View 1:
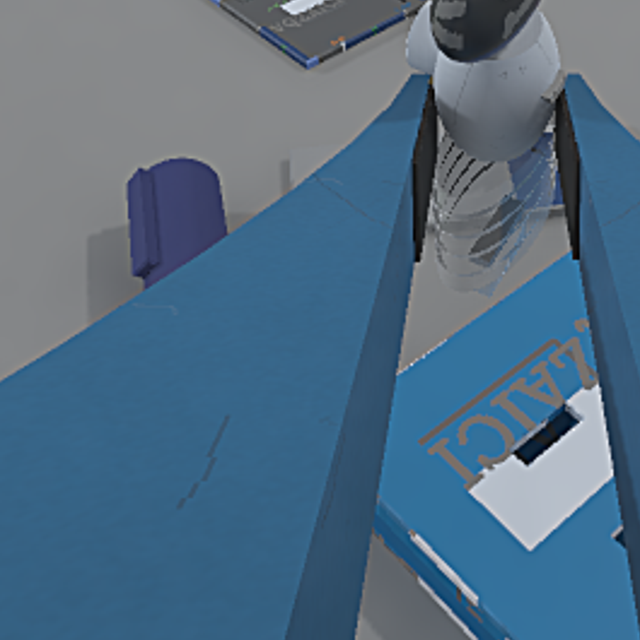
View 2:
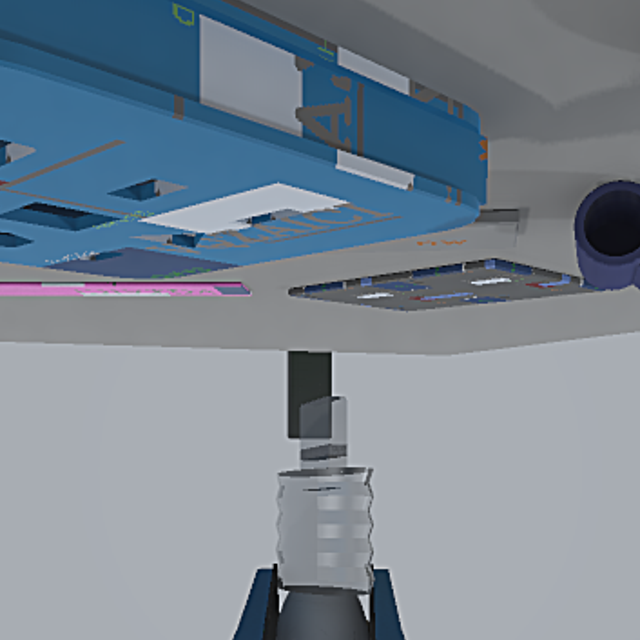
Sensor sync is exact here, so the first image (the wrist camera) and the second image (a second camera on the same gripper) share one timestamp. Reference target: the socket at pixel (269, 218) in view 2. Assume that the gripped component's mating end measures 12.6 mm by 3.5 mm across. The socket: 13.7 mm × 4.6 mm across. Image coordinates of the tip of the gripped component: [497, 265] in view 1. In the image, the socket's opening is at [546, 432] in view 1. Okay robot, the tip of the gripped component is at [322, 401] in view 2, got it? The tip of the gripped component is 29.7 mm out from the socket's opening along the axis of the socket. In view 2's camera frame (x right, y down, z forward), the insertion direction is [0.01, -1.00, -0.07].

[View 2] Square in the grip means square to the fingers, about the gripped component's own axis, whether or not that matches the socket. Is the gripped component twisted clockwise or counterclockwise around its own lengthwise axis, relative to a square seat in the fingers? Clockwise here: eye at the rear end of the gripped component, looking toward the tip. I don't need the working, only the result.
Clockwise
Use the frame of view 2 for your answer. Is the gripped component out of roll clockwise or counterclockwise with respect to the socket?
Counterclockwise
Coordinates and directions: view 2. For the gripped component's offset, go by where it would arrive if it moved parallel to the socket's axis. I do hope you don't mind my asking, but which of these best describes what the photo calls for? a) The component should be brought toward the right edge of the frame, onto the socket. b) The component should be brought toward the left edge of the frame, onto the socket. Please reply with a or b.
b
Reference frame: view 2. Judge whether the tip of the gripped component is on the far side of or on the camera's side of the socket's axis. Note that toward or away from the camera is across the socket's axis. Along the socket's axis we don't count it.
Far side
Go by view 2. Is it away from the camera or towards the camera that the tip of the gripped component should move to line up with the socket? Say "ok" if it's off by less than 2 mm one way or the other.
Towards
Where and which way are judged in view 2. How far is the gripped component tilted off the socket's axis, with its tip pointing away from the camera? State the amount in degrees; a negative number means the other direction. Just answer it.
+8
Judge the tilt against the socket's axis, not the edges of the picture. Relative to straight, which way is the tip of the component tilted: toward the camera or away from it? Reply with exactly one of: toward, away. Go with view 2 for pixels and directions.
away
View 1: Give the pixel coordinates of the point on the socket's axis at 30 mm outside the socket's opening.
[553, 320]
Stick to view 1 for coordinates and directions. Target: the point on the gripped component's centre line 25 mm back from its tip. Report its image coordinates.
[497, 168]
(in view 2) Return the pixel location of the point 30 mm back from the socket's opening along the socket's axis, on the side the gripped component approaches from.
[269, 402]
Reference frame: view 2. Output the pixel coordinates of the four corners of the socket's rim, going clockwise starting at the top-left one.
[231, 222], [287, 209], [308, 214], [252, 226]
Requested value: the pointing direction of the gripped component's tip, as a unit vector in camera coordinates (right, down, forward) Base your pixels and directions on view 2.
[0.00, -1.00, 0.07]
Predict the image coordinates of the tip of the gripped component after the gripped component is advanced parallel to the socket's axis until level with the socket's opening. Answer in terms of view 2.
[323, 233]
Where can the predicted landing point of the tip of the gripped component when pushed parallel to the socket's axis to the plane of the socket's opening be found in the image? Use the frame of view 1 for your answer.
[497, 376]
